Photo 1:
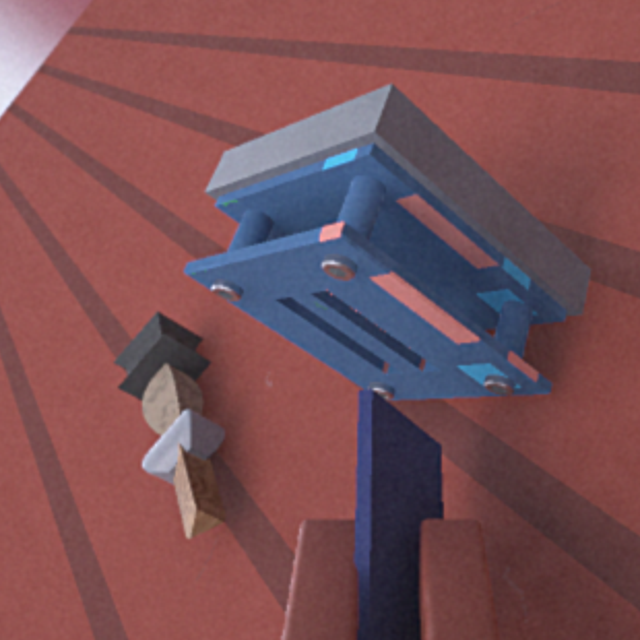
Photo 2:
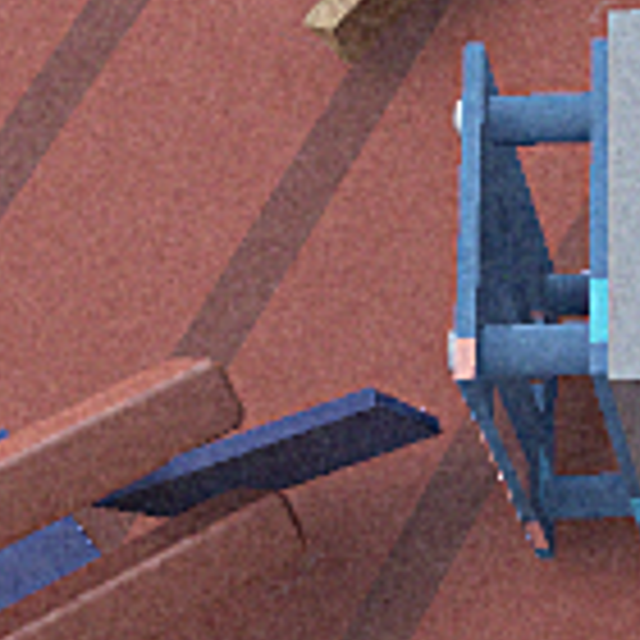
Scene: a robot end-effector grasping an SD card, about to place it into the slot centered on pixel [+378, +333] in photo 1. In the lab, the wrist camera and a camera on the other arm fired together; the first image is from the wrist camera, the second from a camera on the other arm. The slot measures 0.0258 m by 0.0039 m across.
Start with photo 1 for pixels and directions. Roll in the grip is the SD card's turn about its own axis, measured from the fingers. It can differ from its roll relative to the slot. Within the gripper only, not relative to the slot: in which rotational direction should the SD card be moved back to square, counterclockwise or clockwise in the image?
Clockwise

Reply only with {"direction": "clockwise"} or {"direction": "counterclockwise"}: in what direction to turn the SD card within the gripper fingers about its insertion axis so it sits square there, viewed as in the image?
{"direction": "clockwise"}

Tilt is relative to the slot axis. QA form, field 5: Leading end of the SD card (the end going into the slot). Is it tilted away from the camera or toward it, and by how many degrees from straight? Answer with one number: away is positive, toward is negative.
6°

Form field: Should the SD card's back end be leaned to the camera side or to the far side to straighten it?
The back end should be leaned 6° to the far side.

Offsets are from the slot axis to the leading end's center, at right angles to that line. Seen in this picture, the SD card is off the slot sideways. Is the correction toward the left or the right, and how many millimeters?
Toward the left, 7.2 mm

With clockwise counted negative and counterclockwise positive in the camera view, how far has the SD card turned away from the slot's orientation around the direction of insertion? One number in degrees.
-17°

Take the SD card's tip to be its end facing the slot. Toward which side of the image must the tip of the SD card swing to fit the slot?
Right
